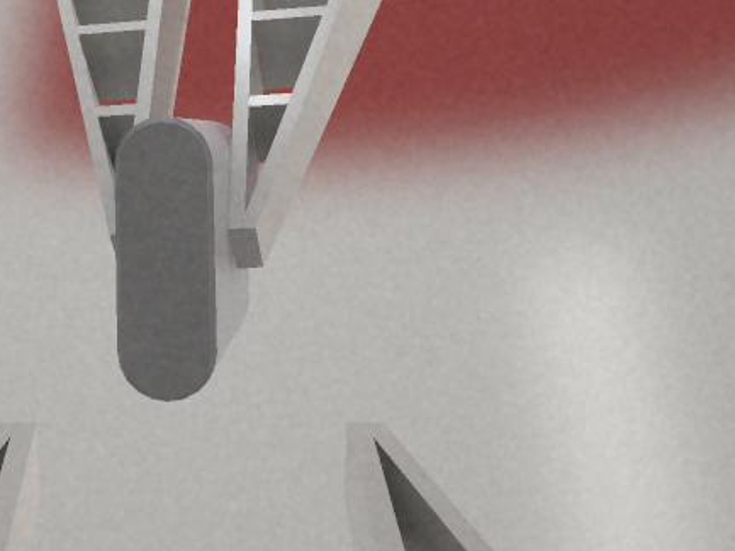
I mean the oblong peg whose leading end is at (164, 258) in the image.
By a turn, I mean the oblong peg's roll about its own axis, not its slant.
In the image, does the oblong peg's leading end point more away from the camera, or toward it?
toward

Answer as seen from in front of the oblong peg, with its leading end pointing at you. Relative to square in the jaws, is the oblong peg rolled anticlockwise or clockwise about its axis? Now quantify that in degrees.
clockwise, 2°

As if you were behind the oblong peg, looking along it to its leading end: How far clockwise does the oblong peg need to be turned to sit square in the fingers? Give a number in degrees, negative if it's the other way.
+2
